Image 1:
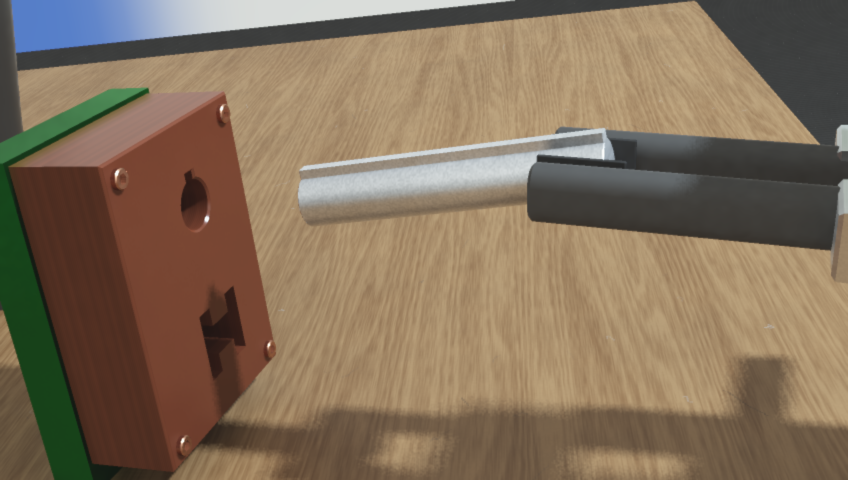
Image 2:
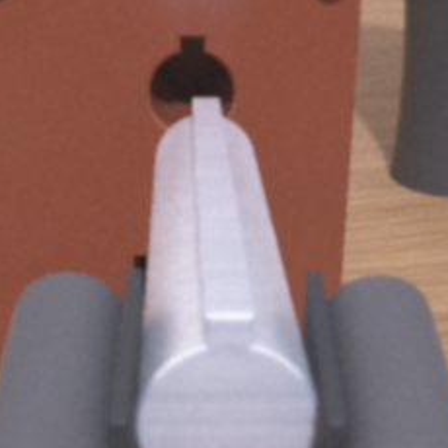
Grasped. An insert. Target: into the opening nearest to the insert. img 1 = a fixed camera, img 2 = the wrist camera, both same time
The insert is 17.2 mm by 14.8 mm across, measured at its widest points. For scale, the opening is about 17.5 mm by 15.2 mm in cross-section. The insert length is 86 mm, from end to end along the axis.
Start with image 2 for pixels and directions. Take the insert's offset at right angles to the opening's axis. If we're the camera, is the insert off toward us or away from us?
toward us
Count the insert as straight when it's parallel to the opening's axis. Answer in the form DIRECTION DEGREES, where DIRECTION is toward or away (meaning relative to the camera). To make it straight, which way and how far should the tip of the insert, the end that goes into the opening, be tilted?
toward 6
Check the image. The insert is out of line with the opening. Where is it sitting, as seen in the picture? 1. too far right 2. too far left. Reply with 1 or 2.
1
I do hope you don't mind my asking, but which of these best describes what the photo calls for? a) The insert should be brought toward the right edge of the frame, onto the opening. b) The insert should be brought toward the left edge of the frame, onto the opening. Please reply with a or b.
b
